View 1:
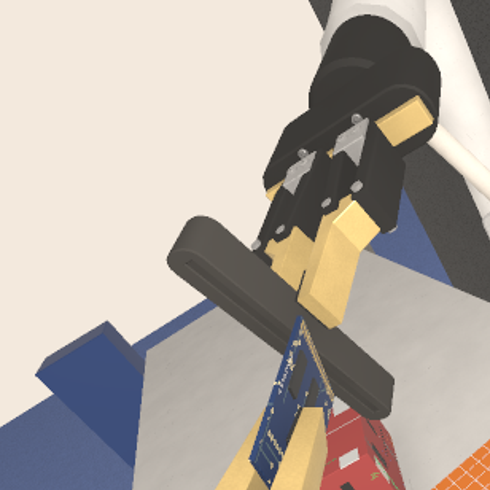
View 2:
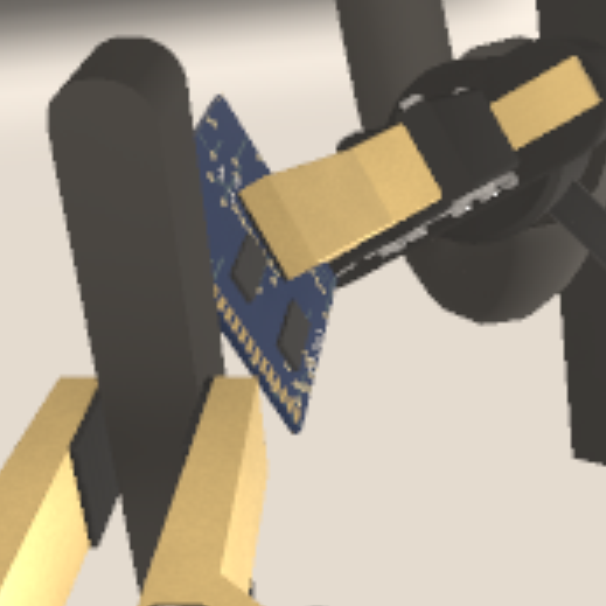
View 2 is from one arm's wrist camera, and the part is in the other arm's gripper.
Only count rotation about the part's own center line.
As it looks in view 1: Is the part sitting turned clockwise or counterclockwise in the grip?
counterclockwise

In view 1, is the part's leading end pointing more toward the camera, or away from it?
away
